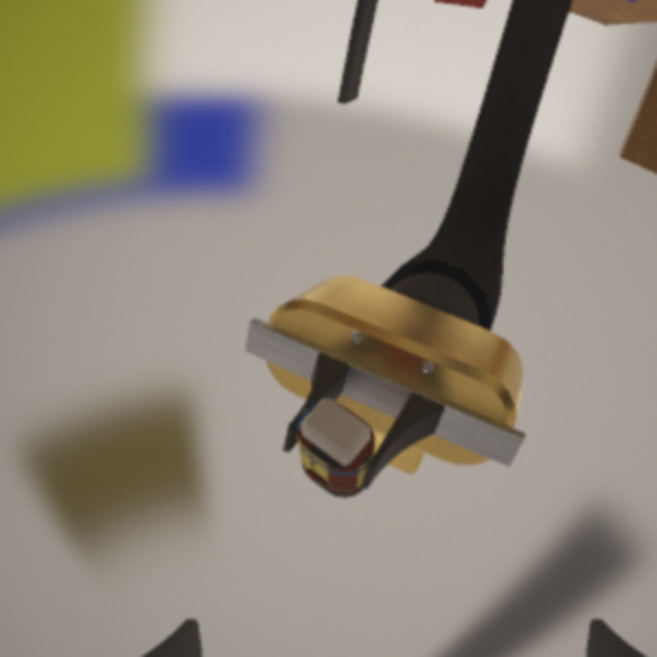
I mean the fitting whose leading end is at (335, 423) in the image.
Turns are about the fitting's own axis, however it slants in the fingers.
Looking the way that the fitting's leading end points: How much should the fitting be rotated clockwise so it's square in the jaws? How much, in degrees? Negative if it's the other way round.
12

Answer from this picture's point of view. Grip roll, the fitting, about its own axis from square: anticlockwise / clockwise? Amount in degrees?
clockwise, 12 degrees
